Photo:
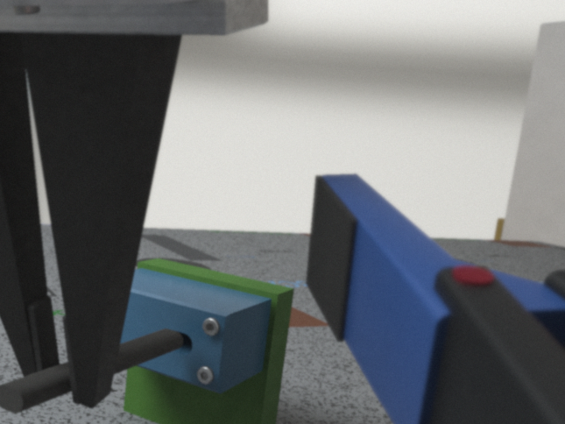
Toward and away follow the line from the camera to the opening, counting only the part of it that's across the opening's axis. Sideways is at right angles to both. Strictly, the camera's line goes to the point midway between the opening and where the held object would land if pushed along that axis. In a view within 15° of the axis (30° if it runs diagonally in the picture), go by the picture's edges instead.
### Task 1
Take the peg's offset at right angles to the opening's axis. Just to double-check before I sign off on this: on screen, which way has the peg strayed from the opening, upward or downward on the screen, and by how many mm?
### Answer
Upward, 2 mm
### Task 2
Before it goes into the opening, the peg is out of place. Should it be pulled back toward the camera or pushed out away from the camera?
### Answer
Pushed out
